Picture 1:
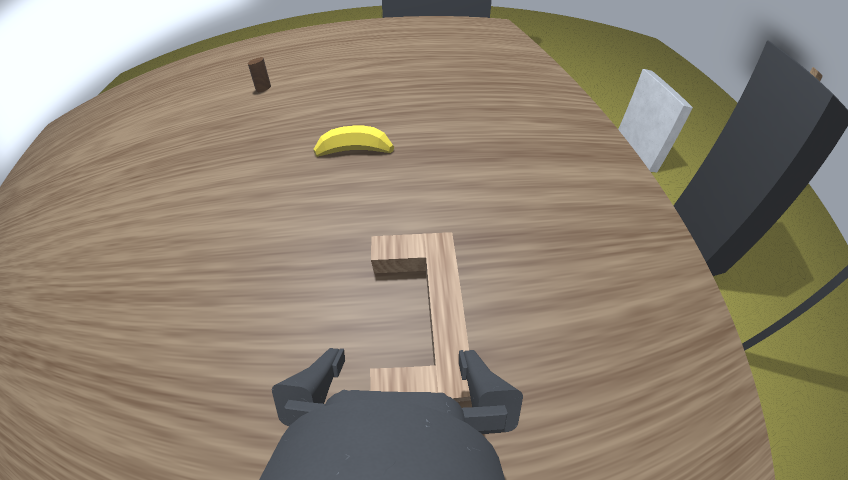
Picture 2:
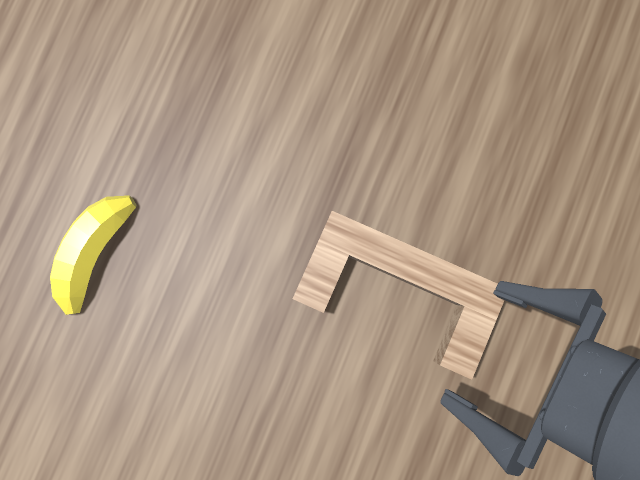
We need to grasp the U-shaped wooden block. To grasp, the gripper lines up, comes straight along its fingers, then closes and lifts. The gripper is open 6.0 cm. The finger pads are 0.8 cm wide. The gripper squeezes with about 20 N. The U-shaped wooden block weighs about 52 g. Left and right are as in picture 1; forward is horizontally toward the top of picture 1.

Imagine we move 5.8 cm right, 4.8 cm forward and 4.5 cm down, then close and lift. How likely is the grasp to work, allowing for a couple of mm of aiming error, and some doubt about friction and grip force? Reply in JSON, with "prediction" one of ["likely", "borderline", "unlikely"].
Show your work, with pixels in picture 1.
Open fingertips: [445, 309] and [526, 307]
Their height above the table: 0.7 cm
Way in: a finger hits the U-shaped wooden block at [444, 324].
Answer: {"prediction": "unlikely"}
